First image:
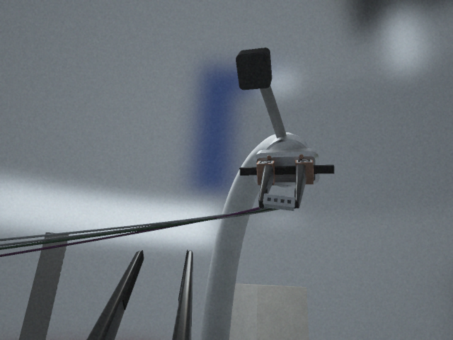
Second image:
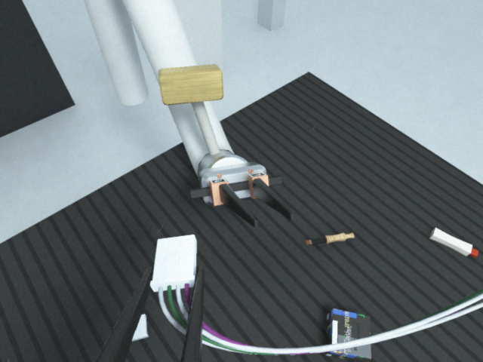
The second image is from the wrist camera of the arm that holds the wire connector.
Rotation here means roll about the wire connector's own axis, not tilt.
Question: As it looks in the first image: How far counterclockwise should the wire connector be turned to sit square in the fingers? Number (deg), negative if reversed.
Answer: 7
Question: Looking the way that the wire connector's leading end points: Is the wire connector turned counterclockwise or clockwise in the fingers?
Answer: Counterclockwise
